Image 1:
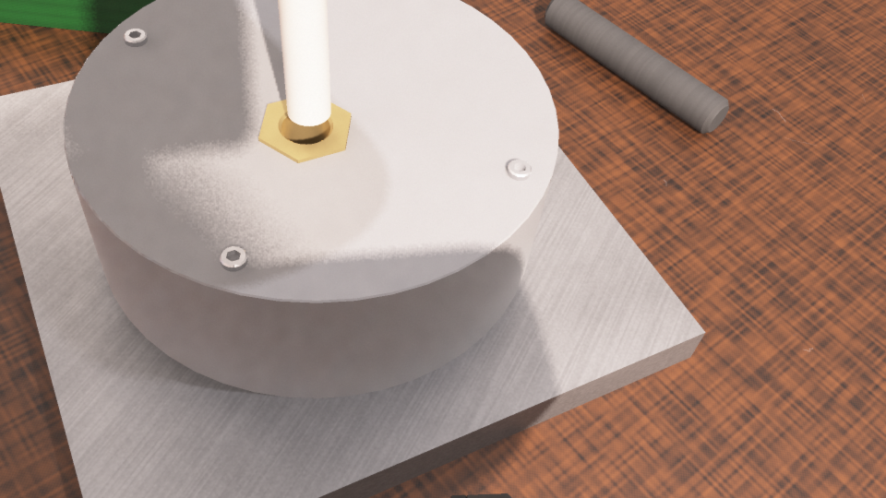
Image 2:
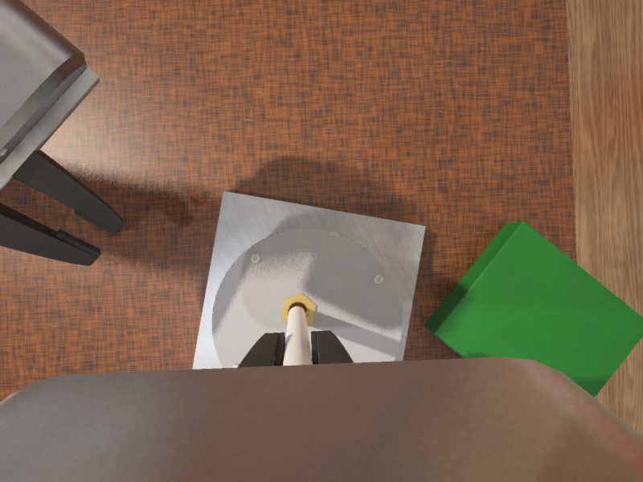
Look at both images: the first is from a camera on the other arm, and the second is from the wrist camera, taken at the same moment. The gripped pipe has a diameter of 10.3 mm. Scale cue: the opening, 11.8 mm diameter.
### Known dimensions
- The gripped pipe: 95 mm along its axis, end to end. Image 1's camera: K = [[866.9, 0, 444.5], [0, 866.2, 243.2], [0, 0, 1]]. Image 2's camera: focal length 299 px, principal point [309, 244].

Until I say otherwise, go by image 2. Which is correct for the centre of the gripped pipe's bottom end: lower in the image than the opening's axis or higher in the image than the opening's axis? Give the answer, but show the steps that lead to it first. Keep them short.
Tip at [297, 314], opening at [298, 311]
Gap along the axis ≈ 4.5 mm
Pushed straight in, it lands at [297, 313]
Its miss has a component of 1.2 px toward the bottom of the picture
Scale that way ≈ 1.6 px/mm
Offset = 1.2 / 1.6 = 0.7 mm
So: lower
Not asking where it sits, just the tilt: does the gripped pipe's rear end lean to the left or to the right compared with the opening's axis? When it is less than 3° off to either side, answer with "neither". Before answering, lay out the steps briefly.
Tip at [297, 314]
50 mm back along its center line: [297, 339]
If it were straight, that would be at [293, 340]
The difference has a component of 4.4 px to the right
At about 2.25 px/mm, that's 4.4 / 2.25 = 2.0 mm
Its rear end leans asin(2.0 / 50) = 2° that way, so its tip points to the left
So: neither
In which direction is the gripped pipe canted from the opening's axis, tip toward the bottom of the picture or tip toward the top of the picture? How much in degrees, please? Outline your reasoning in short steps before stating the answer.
Tip at [297, 314]
50 mm back along its center line: [297, 339]
If it were straight, that would be at [293, 340]
The difference has a component of 0.8 px toward the top of the picture
At about 2.25 px/mm, that's 0.8 / 2.25 = 0.4 mm
Its rear end leans asin(0.4 / 50) = 0° that way
So: 0°
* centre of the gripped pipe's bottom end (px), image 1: [309, 111]
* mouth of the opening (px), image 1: [305, 125]
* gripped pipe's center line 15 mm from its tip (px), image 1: [306, 60]
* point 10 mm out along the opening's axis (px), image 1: [304, 93]
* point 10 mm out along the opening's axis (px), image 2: [297, 315]
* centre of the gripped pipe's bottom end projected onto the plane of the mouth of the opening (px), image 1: [309, 125]
